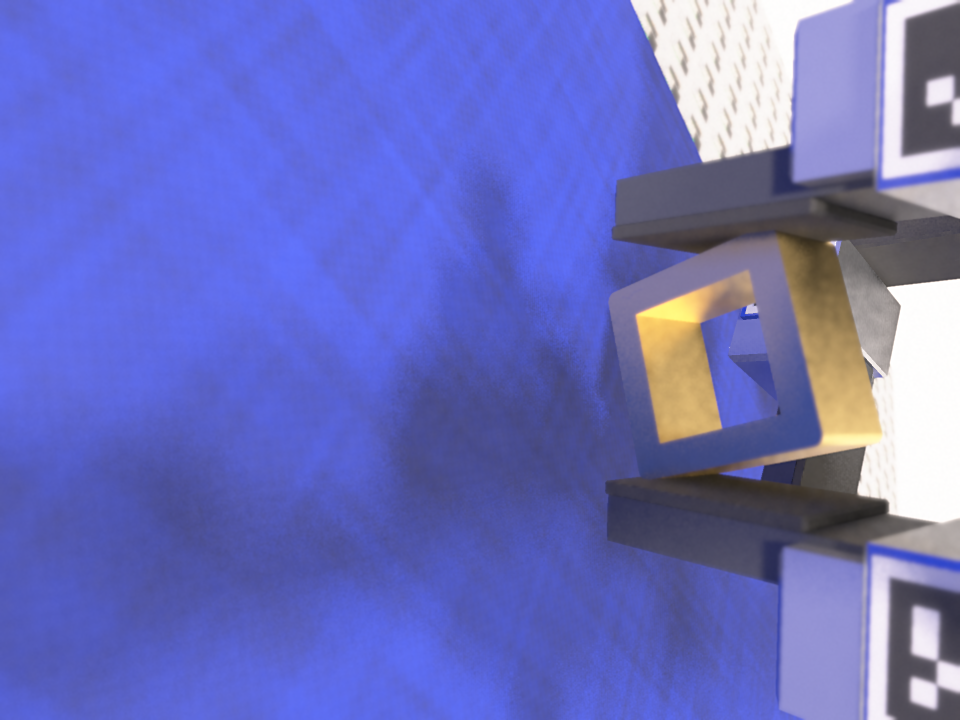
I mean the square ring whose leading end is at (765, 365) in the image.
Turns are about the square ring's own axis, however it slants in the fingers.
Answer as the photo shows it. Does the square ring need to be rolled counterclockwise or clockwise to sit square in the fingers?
Clockwise
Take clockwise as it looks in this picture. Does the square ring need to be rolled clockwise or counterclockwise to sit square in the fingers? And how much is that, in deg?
Clockwise, 16 degrees
